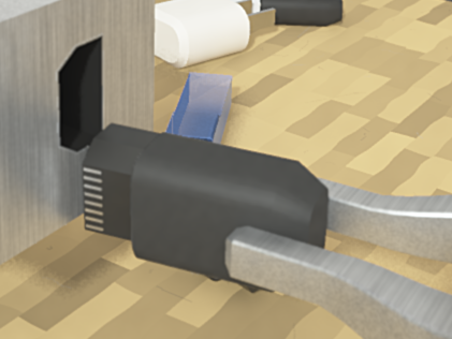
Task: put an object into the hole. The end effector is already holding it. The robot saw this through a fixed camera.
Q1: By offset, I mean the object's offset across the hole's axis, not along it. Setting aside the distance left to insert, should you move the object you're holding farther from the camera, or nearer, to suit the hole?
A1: Nearer
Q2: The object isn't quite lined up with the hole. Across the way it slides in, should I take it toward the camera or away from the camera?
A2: toward
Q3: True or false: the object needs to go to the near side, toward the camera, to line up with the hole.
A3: True
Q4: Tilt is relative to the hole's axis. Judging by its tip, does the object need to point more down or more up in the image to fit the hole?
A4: up
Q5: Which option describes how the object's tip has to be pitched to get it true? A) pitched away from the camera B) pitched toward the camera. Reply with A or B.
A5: A
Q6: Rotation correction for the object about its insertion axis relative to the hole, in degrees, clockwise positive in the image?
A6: +2
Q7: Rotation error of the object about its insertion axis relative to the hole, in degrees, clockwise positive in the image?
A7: -2
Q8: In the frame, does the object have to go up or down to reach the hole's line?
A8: It has to go up in the frame.
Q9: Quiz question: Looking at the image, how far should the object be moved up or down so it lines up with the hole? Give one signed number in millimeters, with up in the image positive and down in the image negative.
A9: +13.3 mm
